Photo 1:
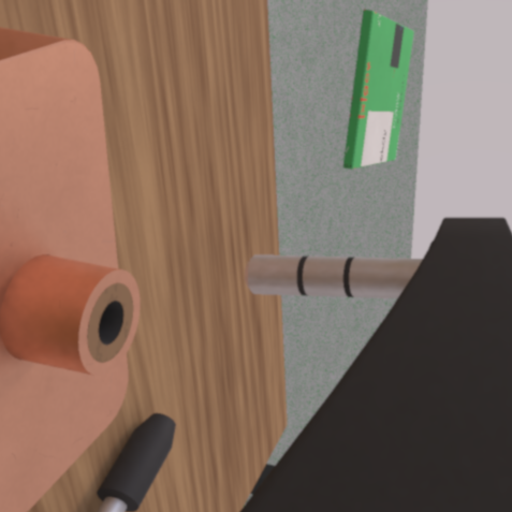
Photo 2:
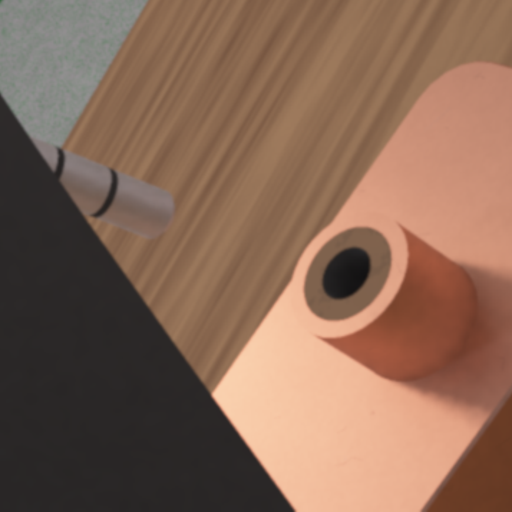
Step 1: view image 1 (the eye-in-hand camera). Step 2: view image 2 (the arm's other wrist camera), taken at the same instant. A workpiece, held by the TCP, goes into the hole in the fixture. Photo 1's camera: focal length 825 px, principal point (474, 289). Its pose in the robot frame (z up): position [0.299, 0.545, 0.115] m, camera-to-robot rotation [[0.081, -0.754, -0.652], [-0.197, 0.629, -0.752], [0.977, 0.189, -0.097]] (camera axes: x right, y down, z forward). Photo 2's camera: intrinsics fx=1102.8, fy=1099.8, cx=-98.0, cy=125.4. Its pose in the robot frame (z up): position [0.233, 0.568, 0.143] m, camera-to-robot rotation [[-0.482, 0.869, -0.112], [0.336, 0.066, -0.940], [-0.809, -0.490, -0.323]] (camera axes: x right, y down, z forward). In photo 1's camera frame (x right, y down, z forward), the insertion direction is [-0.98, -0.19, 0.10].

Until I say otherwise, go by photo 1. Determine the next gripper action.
Swing the workpiece's tail end 9° down in the image and 4° away from the camera, pivoting on its tip. Move the workpiece 11.8 mm down in the image and 6.3 mm toward the camera. Then push it straight in.
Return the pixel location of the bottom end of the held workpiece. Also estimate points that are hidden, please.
(250, 274)
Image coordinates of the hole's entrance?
(111, 322)
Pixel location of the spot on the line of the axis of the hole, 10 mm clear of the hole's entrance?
(172, 335)
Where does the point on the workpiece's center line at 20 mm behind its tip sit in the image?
(370, 277)
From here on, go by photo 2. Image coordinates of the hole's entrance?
(346, 273)
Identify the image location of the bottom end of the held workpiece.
(164, 217)
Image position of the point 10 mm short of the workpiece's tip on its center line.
(96, 190)
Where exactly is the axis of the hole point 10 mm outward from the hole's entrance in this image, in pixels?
(287, 235)
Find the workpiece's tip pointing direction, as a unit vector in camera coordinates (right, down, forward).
[0.89, 0.35, 0.28]
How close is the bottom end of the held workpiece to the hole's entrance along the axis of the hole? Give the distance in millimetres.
17.6 mm
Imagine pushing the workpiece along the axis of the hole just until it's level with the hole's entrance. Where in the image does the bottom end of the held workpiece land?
(263, 279)
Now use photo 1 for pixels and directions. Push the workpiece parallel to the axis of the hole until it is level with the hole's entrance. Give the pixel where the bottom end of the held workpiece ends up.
(148, 254)
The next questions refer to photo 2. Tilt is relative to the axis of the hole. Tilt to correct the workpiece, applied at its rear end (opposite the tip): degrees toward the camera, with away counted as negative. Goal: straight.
2°
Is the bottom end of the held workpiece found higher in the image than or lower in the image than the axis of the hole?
lower
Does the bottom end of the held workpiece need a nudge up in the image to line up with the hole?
yes
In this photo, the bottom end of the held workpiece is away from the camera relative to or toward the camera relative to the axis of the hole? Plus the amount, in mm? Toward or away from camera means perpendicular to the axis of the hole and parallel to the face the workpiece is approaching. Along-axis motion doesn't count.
away, 11.8 mm
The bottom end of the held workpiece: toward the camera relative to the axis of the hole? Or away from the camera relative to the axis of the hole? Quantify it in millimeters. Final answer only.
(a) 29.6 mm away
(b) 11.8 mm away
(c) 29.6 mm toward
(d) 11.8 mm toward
b
